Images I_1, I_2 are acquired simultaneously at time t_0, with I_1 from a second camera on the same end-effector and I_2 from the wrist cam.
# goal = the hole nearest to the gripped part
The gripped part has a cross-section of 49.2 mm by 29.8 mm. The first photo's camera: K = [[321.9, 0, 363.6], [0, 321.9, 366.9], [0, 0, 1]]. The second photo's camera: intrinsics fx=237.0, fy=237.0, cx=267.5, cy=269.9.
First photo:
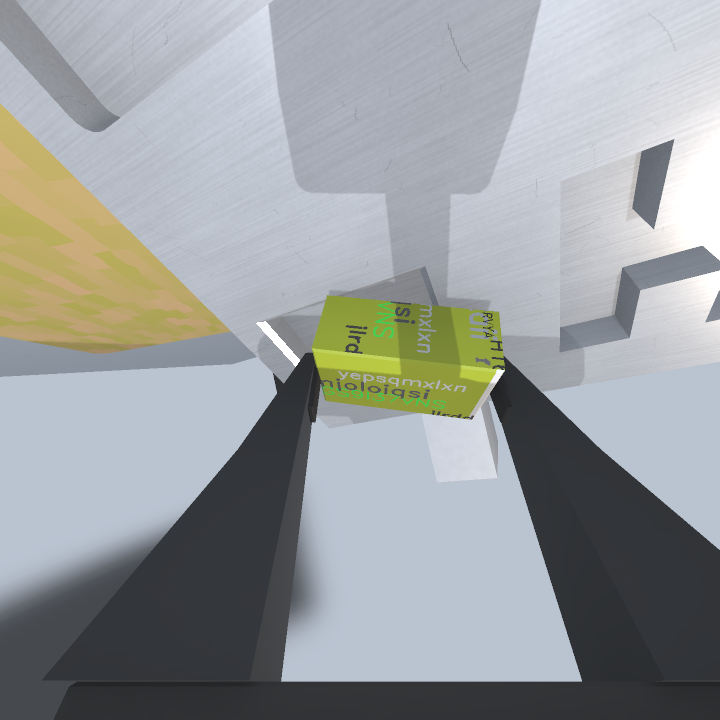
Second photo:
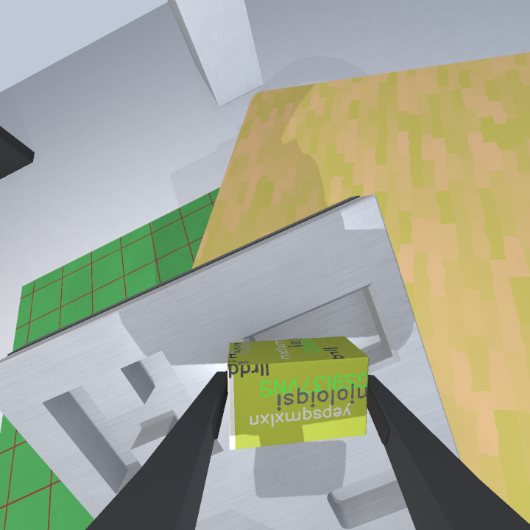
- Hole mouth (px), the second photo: [323, 349]
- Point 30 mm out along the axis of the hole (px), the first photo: [350, 412]
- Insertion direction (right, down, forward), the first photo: [0.07, -0.76, 0.64]
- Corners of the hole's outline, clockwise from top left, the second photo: [248, 340], [370, 288], [395, 358], [281, 405]
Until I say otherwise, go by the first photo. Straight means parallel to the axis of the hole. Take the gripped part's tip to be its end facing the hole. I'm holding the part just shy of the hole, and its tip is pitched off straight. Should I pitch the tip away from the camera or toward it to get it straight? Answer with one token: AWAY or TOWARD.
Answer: AWAY
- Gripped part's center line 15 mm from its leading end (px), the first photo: [402, 372]
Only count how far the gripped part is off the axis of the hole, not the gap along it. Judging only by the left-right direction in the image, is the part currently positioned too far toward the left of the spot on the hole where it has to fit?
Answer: No
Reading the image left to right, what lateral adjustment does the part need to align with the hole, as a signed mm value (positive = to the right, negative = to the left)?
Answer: -16.0 mm
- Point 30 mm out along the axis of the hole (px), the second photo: [349, 401]
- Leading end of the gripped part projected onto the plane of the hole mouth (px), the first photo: [406, 326]
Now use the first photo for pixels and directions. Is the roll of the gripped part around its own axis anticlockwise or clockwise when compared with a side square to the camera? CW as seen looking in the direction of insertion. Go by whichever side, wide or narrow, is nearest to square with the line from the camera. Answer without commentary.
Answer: Clockwise
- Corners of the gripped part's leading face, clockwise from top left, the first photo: [329, 295], [496, 311], [469, 366], [338, 351]
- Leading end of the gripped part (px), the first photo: [406, 334]
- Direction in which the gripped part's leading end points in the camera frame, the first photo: [0.15, -0.83, 0.53]
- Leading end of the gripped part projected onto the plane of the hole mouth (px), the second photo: [287, 366]
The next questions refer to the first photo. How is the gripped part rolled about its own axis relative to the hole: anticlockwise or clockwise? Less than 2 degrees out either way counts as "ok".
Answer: Clockwise
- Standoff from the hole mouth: 3.9 mm
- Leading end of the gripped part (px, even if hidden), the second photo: [288, 372]
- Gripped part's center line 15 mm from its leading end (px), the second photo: [296, 393]
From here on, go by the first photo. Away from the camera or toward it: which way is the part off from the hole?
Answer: toward
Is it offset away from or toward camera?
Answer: Toward
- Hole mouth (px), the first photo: [359, 340]
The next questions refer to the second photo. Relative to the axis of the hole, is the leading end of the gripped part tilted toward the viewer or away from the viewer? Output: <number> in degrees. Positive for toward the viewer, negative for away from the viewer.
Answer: -5
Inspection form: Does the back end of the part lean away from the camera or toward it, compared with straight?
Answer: The back end leans 5° toward the camera.
